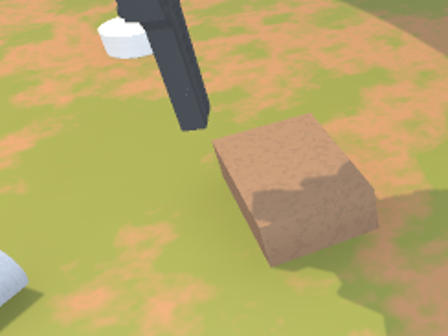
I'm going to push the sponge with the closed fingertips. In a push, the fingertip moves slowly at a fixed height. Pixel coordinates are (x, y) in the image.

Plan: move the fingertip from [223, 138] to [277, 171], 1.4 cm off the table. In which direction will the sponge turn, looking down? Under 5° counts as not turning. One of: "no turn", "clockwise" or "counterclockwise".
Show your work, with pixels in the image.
In the image, it goes mostly right.
The center of mass is at [292, 182].
The push's line passes through the center of mass.
Pushing right, through the center of mass, slides it with almost no turn.
Answer: no turn
